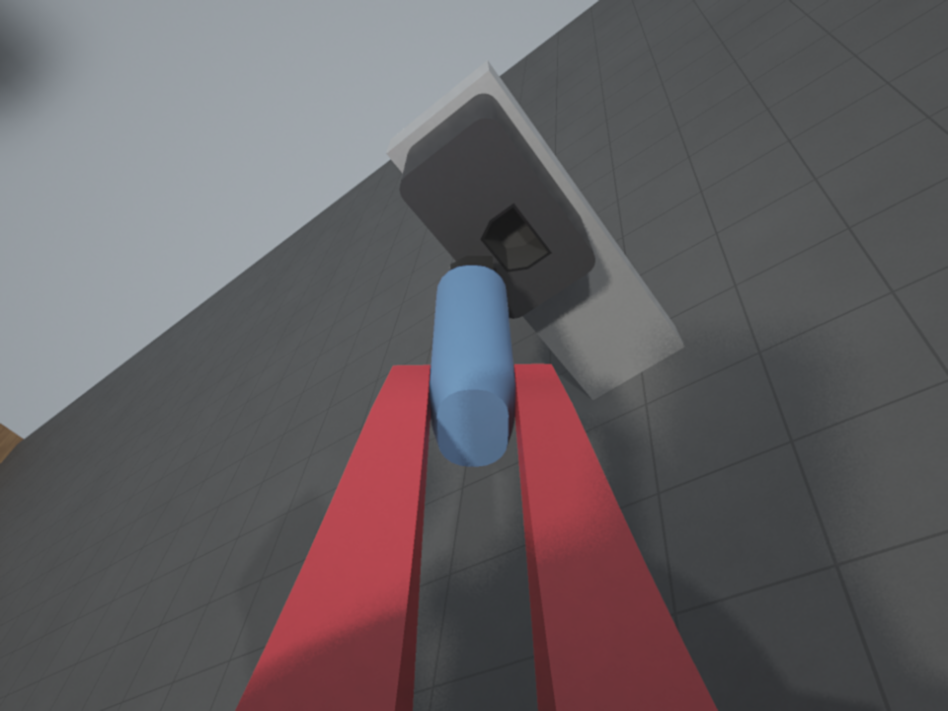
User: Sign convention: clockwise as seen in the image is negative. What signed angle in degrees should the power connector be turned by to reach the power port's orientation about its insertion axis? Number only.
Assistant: 37
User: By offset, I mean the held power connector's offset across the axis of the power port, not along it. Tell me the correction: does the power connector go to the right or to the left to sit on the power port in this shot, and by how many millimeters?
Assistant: To the right, 9.4 millimeters
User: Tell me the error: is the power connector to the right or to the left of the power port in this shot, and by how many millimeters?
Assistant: To the left, 9.4 millimeters
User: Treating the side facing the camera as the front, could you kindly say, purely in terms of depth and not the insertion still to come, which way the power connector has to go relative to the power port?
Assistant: Toward the front
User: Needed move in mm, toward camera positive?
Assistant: 5.4 mm
